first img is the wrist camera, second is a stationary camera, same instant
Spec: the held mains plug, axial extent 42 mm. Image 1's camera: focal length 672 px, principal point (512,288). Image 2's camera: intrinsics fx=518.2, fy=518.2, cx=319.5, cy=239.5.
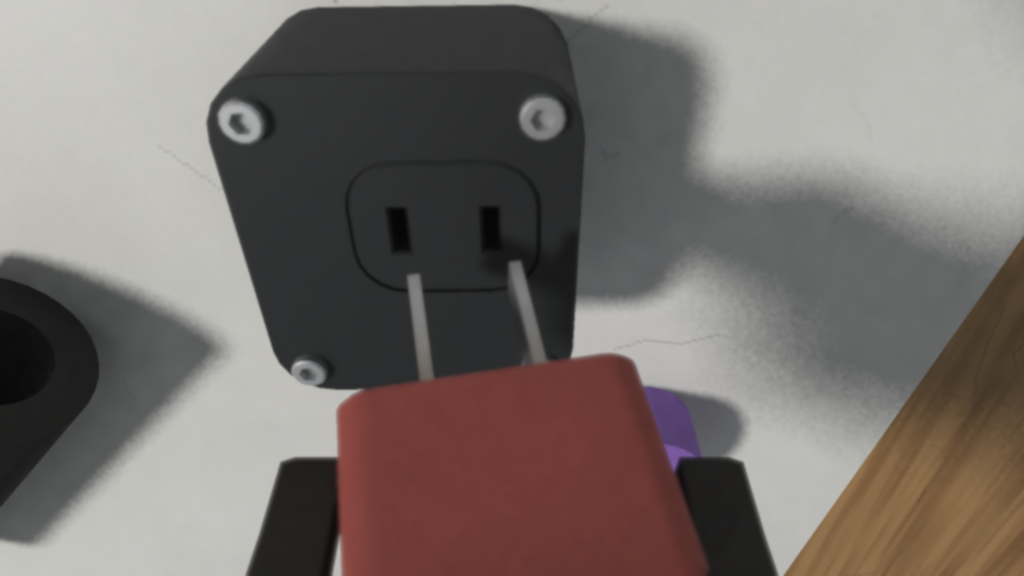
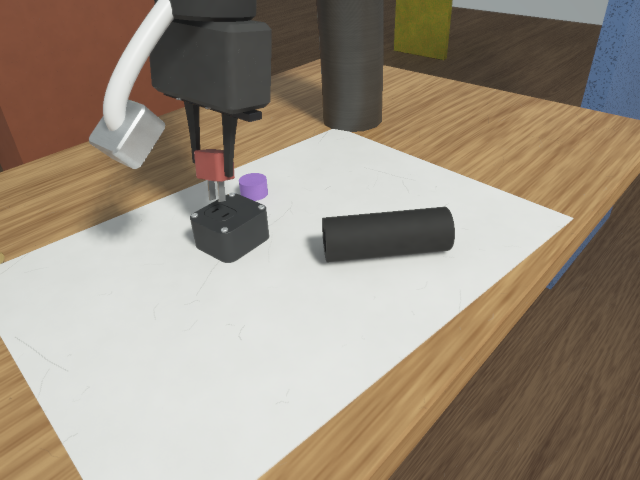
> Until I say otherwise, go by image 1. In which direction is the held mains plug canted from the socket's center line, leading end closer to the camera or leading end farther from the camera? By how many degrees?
13° closer
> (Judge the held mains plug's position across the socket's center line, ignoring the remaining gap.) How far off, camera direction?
1.0 mm too far from the camera.
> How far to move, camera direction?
1.0 mm toward the camera.
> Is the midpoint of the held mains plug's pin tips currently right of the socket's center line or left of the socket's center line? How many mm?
3.4 mm right
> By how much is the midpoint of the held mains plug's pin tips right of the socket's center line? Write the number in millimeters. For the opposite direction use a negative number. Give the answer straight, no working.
+3.4
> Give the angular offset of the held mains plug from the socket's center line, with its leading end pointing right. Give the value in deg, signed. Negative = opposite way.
-13
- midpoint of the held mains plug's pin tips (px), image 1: (464,281)
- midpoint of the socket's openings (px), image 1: (445,231)
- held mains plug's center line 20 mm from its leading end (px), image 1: (491,420)
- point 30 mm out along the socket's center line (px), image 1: (422,387)
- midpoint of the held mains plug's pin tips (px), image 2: (217,200)
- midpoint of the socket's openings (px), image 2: (220,212)
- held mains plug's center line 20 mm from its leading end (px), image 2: (215,177)
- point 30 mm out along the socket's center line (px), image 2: (214,181)
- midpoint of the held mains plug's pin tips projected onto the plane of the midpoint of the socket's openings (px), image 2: (219,210)
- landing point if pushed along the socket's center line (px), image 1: (468,240)
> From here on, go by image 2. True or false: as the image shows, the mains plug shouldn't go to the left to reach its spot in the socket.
True
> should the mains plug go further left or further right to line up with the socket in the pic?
further right
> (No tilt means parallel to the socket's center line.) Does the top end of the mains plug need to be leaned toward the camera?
Yes
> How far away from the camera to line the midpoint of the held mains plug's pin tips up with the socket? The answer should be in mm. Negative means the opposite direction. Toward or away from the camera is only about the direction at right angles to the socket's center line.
-3.5
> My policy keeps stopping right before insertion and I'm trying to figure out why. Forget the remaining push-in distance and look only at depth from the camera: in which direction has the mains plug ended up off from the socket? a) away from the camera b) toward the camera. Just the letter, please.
a
